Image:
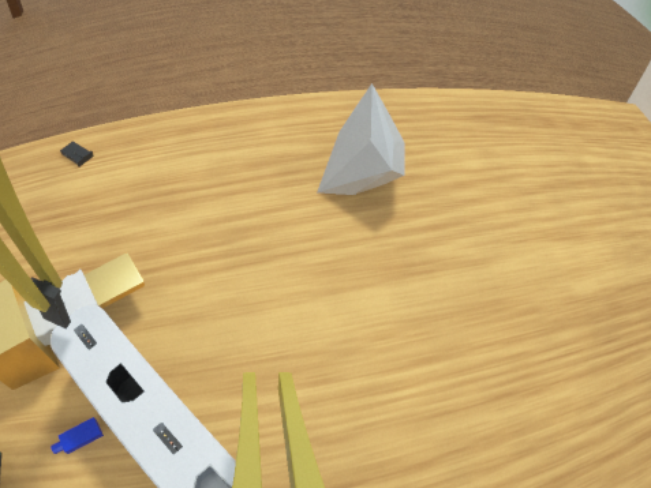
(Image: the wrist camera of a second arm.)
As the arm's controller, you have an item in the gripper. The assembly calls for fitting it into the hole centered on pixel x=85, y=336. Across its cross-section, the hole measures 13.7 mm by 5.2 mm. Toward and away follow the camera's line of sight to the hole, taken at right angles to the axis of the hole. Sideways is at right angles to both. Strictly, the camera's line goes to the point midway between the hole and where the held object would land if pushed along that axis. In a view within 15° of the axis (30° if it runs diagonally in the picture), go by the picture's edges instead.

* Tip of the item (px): (57, 320)
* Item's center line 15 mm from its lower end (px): (48, 301)
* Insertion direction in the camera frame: [0.04, 0.45, 0.89]
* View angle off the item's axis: 34.1°
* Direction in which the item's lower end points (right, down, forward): [-0.10, 0.50, 0.86]
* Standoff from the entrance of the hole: 9.4 mm
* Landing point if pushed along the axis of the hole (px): (64, 329)
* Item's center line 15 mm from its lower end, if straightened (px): (44, 303)
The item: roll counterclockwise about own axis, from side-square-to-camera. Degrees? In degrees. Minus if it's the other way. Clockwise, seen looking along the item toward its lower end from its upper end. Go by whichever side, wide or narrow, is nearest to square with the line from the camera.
35.9
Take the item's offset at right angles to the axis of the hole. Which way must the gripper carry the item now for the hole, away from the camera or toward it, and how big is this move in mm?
Toward the camera, 10.0 mm.
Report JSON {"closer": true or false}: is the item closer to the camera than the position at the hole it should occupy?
{"closer": false}
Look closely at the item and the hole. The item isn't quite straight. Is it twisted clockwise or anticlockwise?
anticlockwise
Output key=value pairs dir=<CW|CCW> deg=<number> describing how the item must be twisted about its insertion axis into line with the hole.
dir=CW deg=26.4
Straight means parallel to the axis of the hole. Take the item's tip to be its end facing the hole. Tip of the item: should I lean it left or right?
Right.
